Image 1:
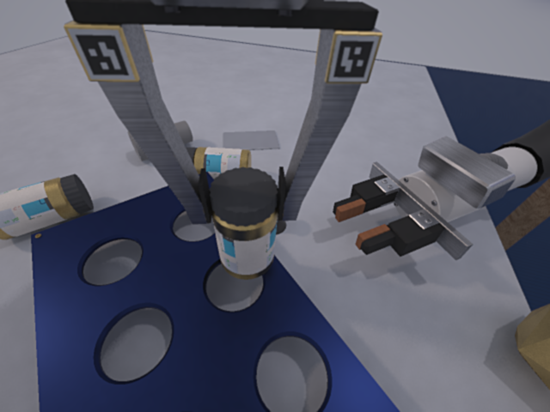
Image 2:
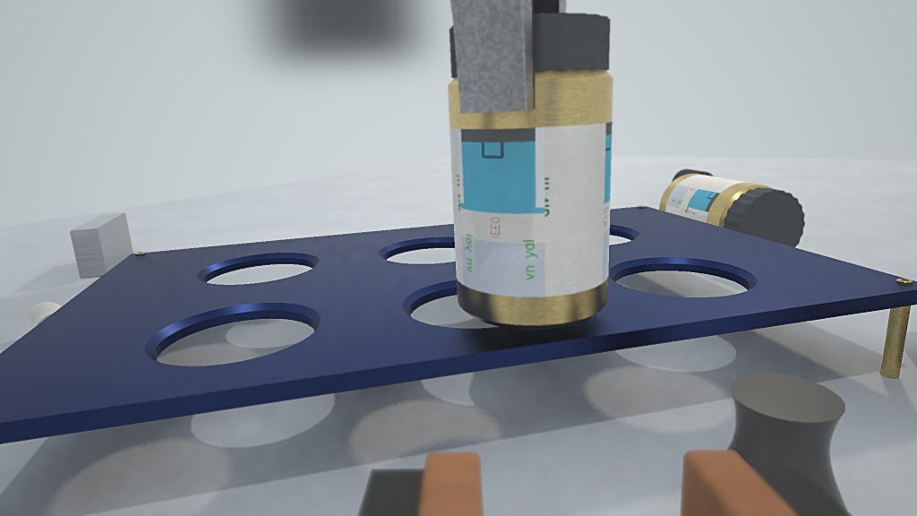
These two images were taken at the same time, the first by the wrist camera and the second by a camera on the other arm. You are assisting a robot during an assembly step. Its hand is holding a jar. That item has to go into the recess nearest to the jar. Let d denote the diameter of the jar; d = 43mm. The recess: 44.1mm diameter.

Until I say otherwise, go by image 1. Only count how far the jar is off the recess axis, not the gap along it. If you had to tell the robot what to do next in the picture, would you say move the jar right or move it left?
I'd say move it left.
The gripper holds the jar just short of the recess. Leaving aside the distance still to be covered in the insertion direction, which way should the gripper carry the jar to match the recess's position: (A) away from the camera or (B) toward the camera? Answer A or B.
B
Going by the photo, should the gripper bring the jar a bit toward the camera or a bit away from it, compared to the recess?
A bit toward the camera, 18.0 mm.
